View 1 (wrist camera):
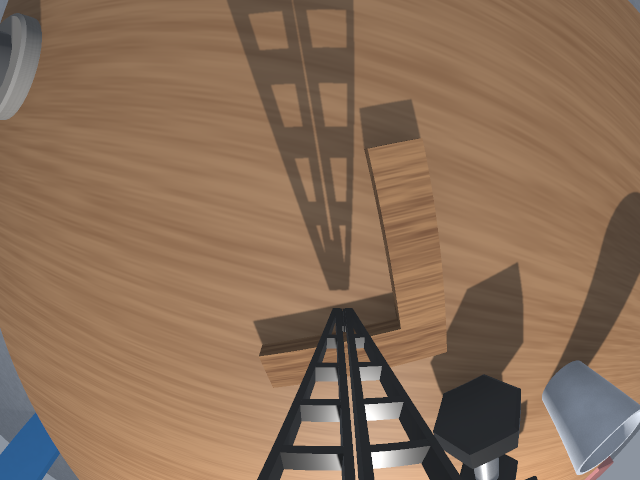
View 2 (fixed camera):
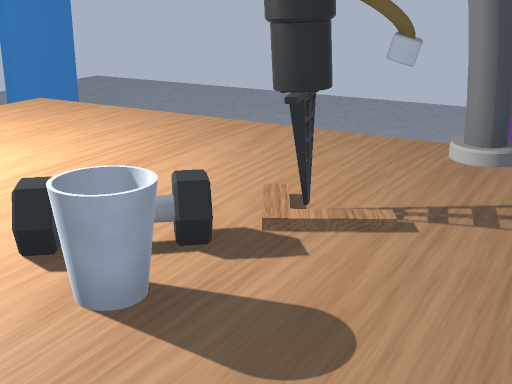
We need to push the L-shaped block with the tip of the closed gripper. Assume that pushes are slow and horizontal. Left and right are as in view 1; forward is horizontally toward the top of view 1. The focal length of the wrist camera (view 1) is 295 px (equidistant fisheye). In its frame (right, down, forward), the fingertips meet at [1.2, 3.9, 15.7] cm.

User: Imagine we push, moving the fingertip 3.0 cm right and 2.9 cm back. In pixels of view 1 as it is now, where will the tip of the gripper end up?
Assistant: [391, 351]

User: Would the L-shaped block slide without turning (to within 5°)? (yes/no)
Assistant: no
